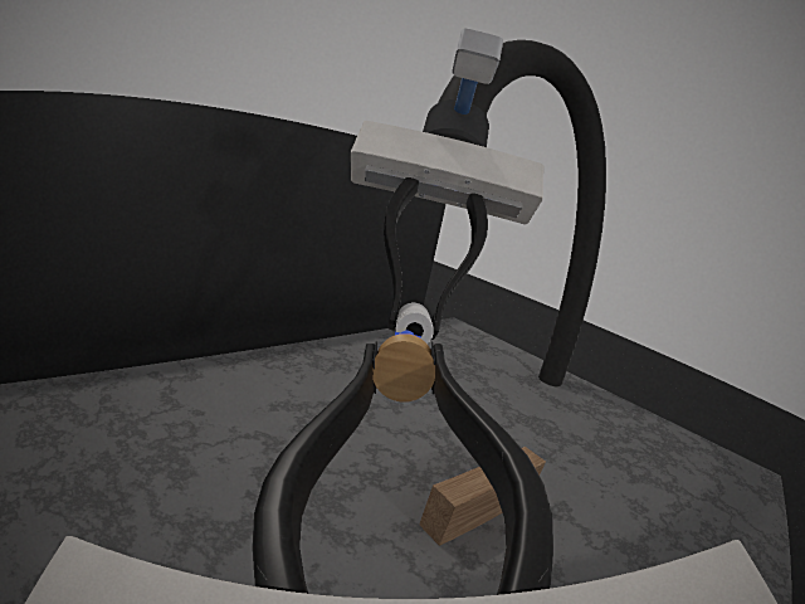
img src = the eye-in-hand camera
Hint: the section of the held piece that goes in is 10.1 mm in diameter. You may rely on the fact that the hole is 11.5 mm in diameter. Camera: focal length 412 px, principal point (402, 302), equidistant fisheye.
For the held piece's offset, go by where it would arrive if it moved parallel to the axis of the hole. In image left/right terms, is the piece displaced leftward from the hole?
Yes
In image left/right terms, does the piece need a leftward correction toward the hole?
No
